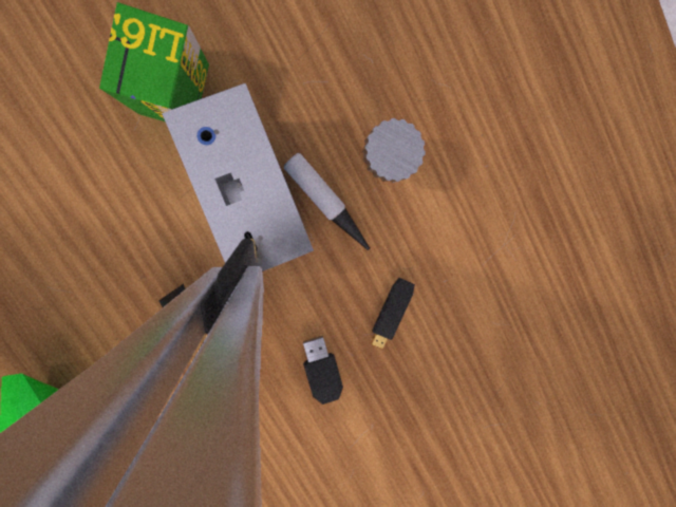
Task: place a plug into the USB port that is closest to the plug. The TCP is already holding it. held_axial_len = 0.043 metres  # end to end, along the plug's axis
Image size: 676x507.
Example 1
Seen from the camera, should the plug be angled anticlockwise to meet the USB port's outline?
Yes
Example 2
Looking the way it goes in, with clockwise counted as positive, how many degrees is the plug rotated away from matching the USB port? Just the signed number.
+20
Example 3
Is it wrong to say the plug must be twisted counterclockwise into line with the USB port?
No
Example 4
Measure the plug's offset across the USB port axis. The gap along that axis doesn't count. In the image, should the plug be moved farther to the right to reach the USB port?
No
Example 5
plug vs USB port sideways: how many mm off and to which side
1.2 mm, right
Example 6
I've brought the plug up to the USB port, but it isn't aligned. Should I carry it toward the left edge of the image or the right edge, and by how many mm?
The left edge, 1.2 mm
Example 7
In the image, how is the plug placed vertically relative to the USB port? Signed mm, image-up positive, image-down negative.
-2.6 mm
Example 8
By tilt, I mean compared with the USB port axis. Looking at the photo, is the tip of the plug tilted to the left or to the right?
To the right.
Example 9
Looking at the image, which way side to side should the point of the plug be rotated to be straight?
Left
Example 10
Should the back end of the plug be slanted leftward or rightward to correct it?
It should be slanted rightward.
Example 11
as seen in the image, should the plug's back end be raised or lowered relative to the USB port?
it should be raised.
